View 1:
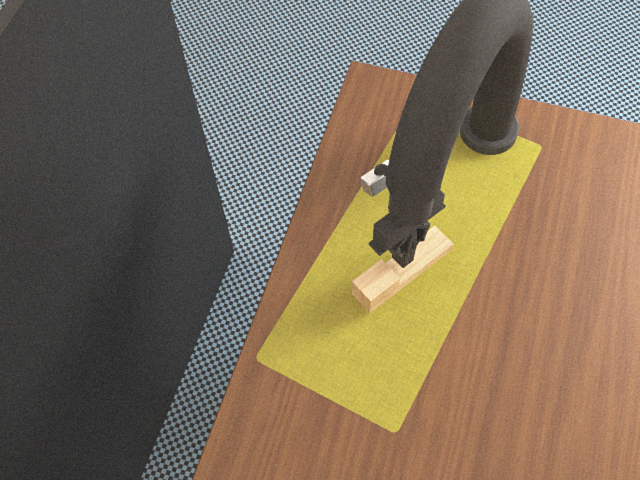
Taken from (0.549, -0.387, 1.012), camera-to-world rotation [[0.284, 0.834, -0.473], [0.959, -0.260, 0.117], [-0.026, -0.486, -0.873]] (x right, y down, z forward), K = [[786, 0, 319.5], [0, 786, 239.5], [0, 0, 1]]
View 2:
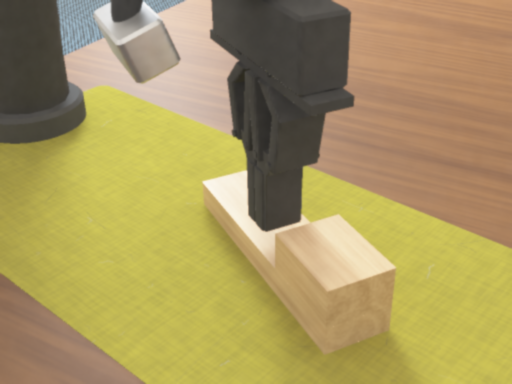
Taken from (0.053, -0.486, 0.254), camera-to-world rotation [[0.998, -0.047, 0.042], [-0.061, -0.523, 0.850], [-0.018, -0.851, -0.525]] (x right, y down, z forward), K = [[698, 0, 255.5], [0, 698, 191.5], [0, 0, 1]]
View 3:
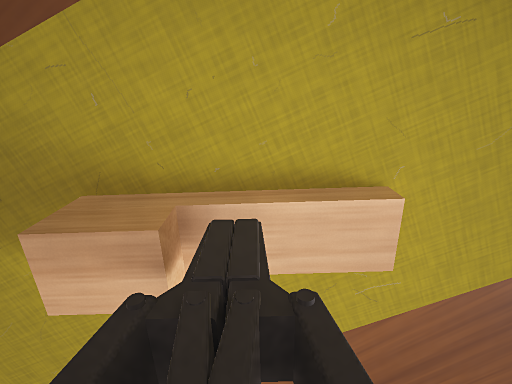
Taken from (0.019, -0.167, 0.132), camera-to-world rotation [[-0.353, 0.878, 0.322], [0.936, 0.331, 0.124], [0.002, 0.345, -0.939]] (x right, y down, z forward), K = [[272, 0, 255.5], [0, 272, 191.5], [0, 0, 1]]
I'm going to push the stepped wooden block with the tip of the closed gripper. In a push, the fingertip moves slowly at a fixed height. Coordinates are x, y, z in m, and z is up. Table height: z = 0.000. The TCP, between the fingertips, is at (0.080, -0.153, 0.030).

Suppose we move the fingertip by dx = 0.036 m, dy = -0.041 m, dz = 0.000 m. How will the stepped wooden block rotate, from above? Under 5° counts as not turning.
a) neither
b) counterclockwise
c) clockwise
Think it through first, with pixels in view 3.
The push goes from (236, 245) to (125, 281).
In view 3, it goes mostly left.
The center of mass is at (200, 240). Projected to the push's height, it's at (194, 257).
The push's line passes through the center of mass.
Pushing left, through the center of mass, slides it with almost no turn.
Answer: a

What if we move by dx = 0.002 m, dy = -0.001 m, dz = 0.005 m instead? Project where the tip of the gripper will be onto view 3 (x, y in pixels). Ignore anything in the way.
(231, 254)
